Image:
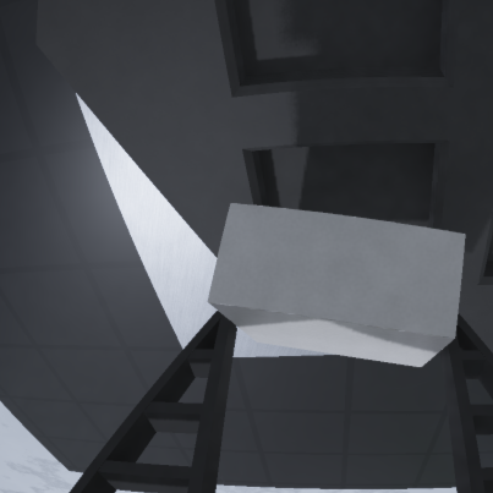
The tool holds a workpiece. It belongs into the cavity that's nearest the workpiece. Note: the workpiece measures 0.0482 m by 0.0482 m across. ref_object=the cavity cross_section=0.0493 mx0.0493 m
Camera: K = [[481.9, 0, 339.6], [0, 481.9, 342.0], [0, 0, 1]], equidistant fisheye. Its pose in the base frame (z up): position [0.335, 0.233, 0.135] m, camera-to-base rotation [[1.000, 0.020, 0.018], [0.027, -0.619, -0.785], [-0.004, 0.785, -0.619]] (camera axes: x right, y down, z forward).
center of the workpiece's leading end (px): (348, 255)
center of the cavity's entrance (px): (349, 223)
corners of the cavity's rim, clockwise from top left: (250, 154), (441, 146), (428, 281), (277, 286)
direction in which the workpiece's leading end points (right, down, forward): [0.16, -0.98, 0.15]
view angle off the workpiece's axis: 70.8 degrees
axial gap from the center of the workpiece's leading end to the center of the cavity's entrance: 21.5 mm
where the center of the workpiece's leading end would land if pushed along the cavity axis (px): (347, 205)
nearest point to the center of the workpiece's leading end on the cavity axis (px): (350, 274)
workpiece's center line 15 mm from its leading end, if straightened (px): (348, 299)

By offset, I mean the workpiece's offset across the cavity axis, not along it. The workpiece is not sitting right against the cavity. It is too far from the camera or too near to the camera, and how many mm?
Too near to the camera, by 6.4 mm.

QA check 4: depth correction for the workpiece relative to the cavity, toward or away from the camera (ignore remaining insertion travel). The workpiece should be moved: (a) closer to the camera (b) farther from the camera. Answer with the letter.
b

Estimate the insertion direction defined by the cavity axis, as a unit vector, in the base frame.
[0.00, 0.00, -1.00]

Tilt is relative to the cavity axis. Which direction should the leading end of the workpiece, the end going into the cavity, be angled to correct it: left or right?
left

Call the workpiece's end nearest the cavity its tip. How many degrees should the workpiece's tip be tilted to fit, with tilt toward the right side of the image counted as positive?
-9.5°

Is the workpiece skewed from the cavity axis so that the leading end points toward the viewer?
yes

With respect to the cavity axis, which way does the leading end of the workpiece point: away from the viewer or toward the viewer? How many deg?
toward, 29.1 degrees

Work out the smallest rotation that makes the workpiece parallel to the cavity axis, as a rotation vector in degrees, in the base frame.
[-29, 8, 0]

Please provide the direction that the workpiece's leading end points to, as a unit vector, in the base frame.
[0.14, 0.49, -0.86]

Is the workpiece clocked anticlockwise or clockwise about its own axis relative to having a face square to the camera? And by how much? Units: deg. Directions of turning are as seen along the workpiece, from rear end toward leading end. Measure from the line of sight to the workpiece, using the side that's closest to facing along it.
anticlockwise, 4.1 degrees
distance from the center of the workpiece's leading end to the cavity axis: 6.4 mm
